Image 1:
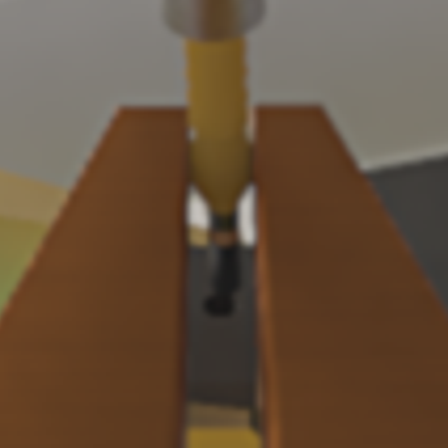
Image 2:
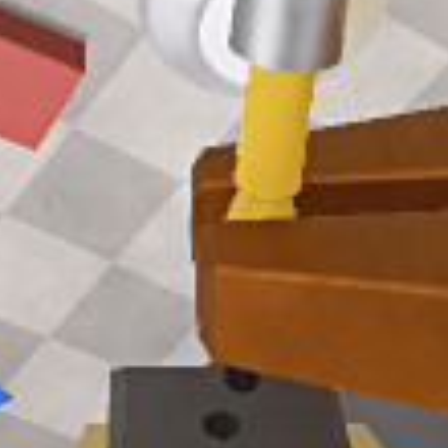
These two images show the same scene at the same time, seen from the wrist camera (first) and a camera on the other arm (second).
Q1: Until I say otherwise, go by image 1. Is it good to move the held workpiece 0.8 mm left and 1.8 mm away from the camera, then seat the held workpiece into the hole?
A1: Not yet. Swing the held workpiece's tail end 4° away from the camera, pivoting on its tip. Then make that move, and guide it straight in.
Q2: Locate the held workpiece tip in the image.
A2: (226, 283)
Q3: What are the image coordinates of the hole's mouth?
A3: (220, 305)
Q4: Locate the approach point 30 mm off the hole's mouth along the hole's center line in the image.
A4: (217, 79)
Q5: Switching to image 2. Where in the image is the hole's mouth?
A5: (221, 425)
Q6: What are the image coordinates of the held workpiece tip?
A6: (240, 380)
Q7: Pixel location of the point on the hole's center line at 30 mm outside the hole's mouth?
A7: (231, 158)
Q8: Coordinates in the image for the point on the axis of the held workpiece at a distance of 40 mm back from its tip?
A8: (289, 9)
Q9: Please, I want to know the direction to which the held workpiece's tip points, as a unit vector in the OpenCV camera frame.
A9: [-0.08, 0.93, 0.35]
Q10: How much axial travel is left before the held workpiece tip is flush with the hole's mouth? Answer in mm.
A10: 4.8 mm
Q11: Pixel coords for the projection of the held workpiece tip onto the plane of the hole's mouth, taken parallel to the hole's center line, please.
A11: (239, 419)
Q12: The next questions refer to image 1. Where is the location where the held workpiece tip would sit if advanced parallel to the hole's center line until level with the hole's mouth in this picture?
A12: (227, 316)
